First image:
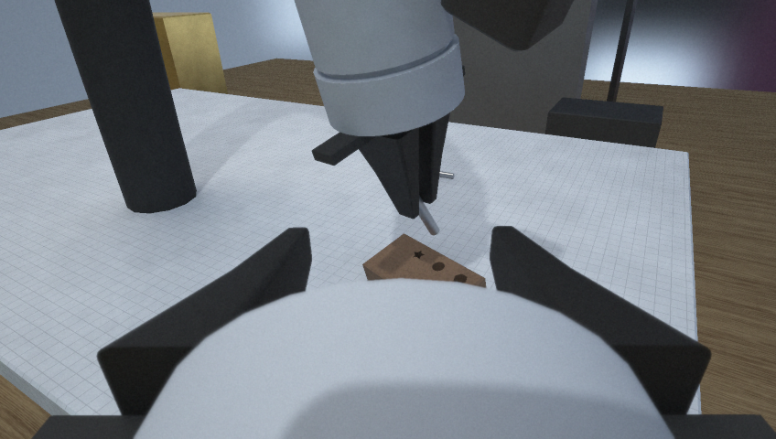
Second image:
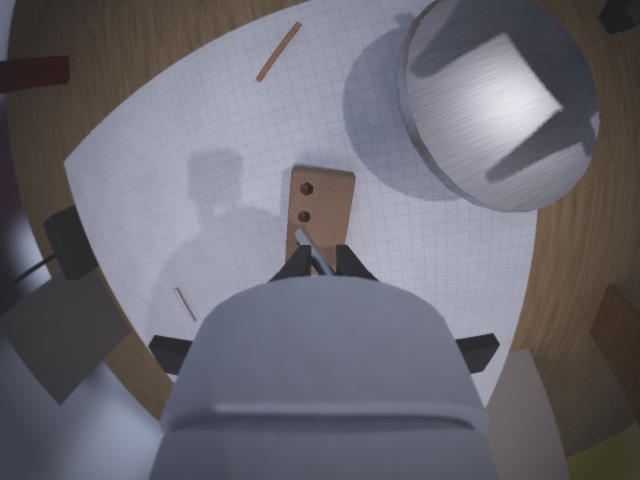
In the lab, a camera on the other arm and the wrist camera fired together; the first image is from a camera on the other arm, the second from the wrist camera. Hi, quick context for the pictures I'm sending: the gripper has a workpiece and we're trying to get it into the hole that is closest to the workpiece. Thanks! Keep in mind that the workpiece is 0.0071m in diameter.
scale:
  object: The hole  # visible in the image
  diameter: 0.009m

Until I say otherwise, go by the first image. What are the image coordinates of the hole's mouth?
[438, 266]
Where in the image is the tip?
[434, 230]
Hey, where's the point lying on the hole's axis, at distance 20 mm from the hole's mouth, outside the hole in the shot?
[434, 245]
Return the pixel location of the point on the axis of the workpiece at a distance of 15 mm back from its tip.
[426, 218]
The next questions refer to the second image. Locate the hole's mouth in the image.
[304, 217]
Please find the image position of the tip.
[301, 233]
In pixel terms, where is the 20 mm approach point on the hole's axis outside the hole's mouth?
[302, 228]
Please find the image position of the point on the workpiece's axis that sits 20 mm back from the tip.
[310, 249]
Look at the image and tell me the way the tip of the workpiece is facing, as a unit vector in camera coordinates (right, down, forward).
[-0.32, -0.42, 0.85]
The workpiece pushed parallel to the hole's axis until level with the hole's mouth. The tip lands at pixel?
[304, 212]
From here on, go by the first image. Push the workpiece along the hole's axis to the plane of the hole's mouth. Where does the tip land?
[441, 268]
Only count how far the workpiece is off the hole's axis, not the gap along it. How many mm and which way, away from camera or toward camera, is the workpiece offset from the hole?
2.8 mm toward the camera.
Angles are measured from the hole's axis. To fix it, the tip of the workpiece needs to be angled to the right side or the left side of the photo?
It needs to be angled to the left side.
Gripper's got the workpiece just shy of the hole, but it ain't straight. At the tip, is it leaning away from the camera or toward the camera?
Away
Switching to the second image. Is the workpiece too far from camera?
No
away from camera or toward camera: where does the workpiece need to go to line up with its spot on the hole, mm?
away from camera, 3.5 mm
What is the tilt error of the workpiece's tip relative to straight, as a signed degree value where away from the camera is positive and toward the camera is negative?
+3.9°
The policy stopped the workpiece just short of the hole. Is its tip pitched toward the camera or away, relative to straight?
Its tip is pitched away from the camera.
